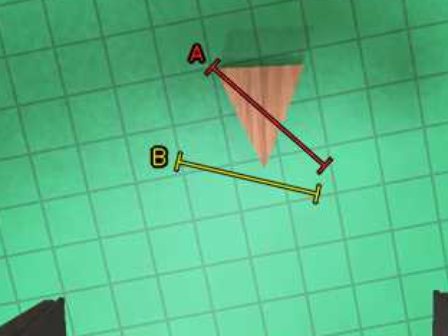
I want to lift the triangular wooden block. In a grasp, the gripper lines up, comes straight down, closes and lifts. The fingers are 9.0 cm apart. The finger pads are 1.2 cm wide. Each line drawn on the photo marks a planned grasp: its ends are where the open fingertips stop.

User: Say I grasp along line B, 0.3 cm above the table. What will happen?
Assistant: The fingers miss it, and close on air.
